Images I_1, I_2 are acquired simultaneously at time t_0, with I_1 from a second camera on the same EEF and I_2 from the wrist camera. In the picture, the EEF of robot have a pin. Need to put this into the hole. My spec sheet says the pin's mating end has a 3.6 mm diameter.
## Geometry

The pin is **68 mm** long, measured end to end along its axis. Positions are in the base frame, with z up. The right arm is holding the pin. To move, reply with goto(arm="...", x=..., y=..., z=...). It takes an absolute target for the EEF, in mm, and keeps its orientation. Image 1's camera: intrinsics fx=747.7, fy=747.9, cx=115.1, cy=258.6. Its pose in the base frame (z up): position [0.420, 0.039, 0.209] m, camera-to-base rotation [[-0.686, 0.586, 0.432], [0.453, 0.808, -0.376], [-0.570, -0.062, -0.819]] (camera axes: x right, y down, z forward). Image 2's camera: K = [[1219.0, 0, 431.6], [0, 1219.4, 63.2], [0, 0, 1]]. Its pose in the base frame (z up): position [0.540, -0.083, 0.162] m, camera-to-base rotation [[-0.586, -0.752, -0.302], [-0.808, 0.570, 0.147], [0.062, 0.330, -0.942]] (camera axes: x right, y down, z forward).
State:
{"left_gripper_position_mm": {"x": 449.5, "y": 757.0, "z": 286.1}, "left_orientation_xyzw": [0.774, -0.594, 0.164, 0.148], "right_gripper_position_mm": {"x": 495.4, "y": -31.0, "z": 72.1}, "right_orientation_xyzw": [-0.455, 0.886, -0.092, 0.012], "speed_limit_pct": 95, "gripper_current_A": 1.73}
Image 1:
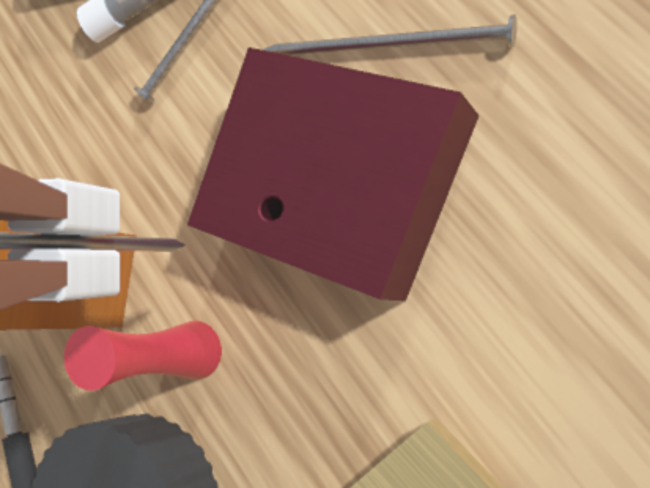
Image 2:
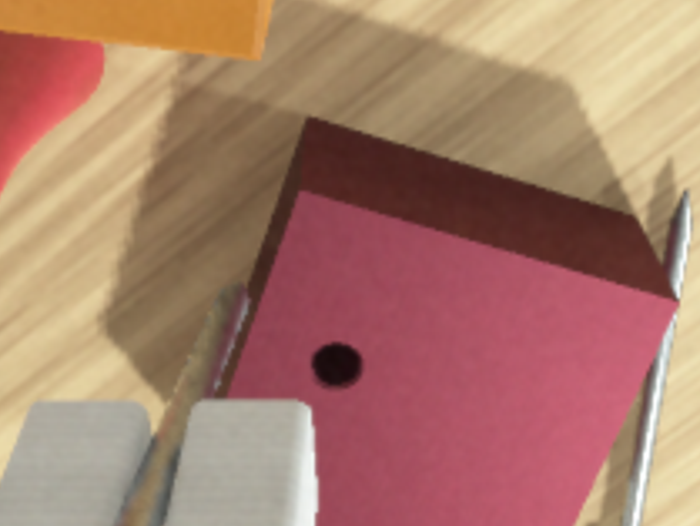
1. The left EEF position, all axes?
{"x": 449.5, "y": 757.0, "z": 286.1}

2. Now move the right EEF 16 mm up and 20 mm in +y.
goto(arm="right", x=495.4, y=-11.0, z=88.1)

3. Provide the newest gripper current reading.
1.73 A
